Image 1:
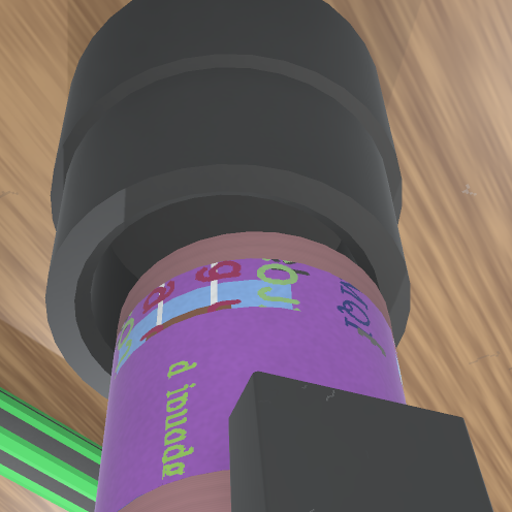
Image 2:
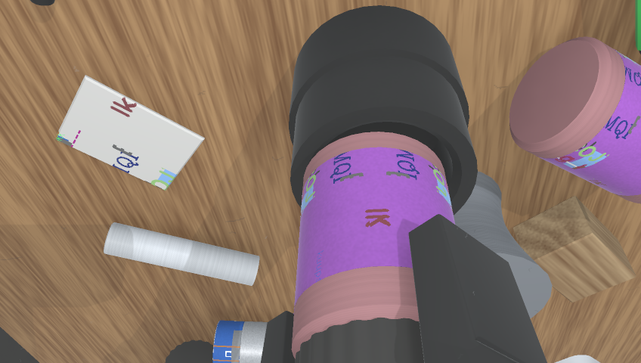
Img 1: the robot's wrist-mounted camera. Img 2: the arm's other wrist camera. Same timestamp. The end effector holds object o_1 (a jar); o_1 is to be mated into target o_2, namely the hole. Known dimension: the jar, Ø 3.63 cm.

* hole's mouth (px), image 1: (225, 314)
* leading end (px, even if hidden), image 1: (252, 330)
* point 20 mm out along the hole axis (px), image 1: (227, 427)
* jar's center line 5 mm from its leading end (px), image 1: (253, 356)
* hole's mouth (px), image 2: (382, 182)
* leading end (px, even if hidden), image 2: (373, 179)
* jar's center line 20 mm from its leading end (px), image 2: (376, 241)
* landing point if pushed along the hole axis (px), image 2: (372, 175)
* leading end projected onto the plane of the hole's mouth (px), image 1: (251, 321)

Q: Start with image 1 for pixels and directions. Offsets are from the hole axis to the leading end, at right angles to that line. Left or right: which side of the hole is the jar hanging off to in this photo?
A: right

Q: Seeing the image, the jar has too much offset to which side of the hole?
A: The right

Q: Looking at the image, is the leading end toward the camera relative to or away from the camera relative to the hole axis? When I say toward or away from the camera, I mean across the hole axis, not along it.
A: away

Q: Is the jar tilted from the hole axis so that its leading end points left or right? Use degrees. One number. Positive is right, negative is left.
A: 1

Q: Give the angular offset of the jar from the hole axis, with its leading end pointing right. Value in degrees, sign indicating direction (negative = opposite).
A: 1

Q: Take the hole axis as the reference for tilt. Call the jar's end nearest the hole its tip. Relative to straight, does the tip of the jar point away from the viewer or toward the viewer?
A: away

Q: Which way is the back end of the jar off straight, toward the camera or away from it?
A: Toward the camera, by 2°.

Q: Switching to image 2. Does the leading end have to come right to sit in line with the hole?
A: yes

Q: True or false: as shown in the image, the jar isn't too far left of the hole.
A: False
